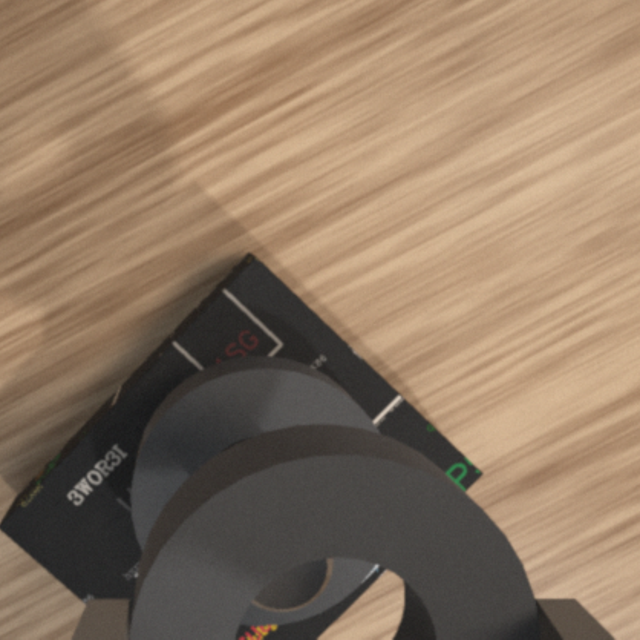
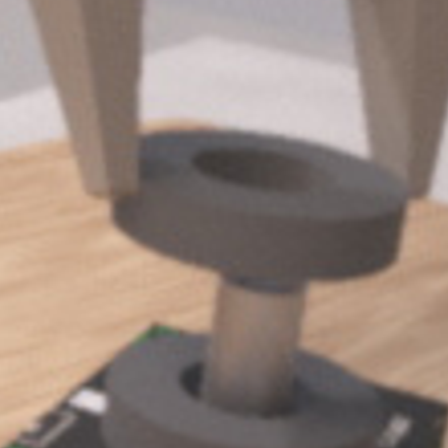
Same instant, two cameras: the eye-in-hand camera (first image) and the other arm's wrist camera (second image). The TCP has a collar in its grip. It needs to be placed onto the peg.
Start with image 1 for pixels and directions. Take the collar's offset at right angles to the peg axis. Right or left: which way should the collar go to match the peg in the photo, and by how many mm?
Left, 3.5 mm
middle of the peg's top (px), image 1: (283, 567)
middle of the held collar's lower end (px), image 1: (315, 599)
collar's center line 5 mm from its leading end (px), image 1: (323, 620)
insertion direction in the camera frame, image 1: [-0.02, -0.09, 1.00]
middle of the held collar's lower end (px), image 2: (254, 230)
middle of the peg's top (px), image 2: (264, 272)
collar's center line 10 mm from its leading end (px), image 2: (261, 180)
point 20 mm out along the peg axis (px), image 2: (279, 175)
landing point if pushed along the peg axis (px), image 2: (248, 273)
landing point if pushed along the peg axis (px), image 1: (304, 566)
